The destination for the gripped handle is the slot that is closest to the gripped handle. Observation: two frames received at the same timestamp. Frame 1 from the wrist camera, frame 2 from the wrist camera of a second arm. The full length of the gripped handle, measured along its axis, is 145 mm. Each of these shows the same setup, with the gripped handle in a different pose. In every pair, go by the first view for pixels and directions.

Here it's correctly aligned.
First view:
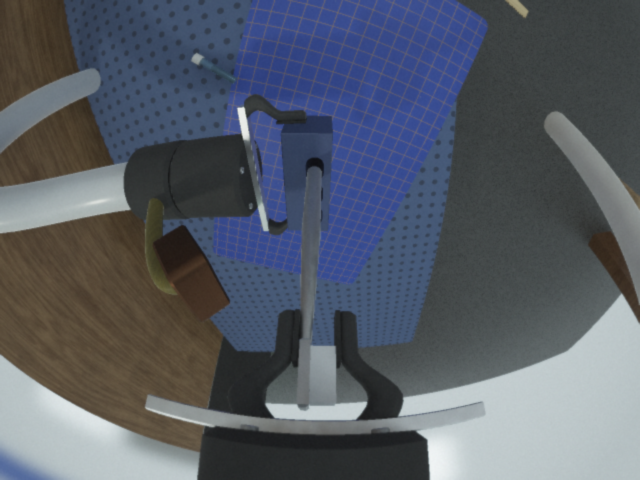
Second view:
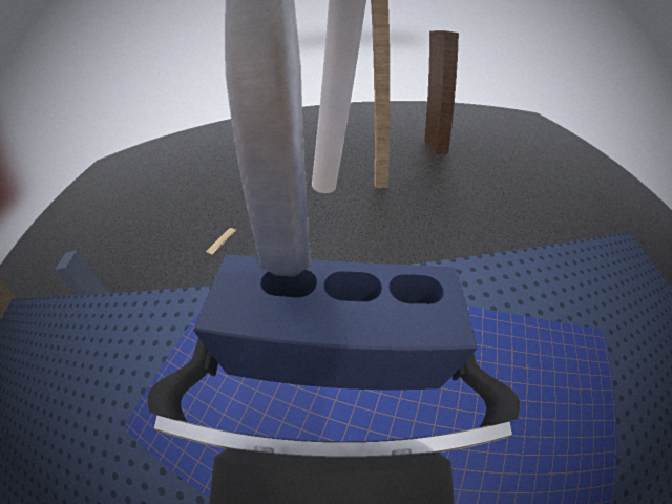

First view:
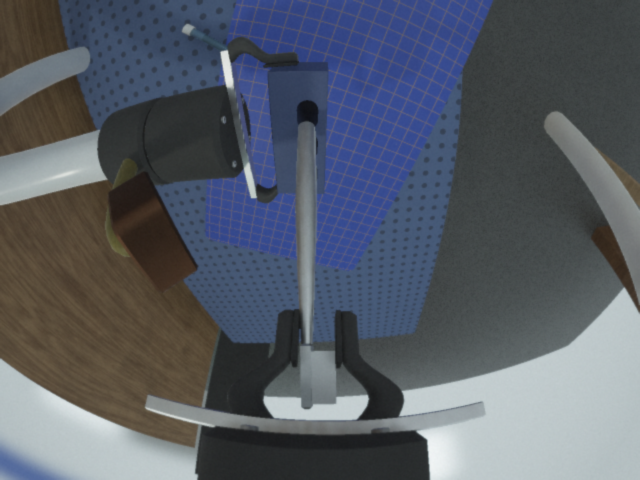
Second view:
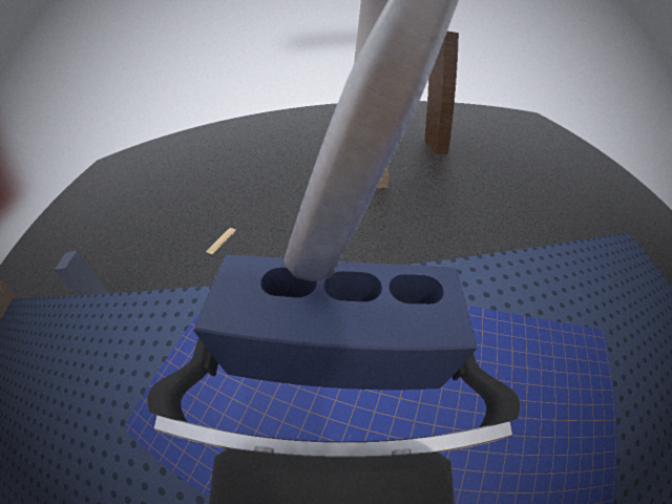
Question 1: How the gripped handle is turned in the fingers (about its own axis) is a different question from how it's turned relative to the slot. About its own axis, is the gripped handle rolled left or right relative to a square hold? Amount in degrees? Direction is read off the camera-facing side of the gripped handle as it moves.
5° left
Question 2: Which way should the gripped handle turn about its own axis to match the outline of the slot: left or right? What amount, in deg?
5° right
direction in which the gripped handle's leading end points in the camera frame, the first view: [-0.02, -0.91, 0.41]

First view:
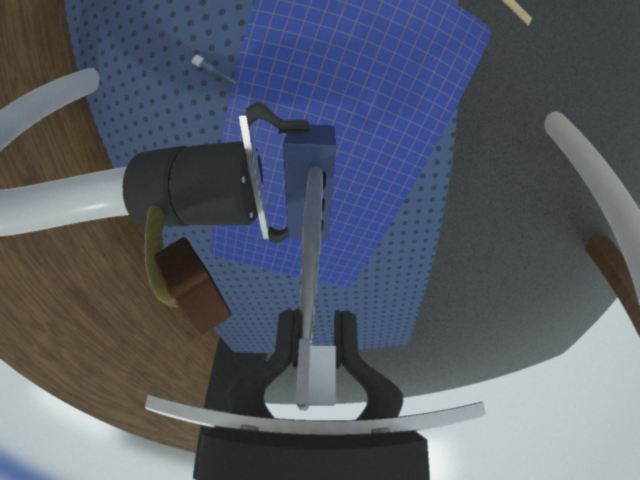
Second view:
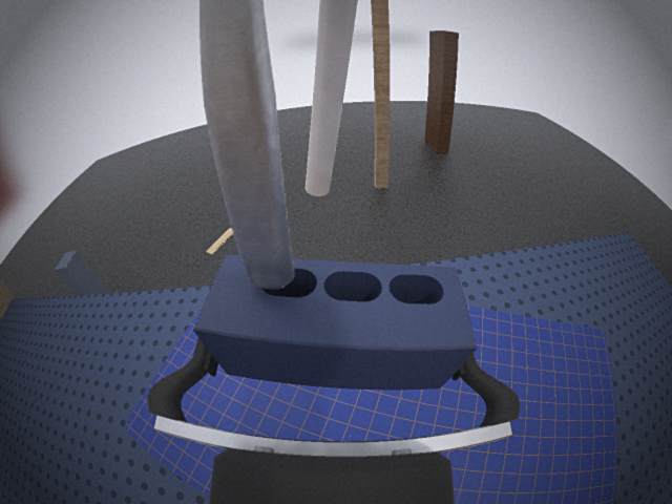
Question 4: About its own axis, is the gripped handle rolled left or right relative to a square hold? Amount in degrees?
1° left
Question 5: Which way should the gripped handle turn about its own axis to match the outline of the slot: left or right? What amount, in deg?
2° right
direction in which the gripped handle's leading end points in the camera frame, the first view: [0.02, -0.71, 0.70]
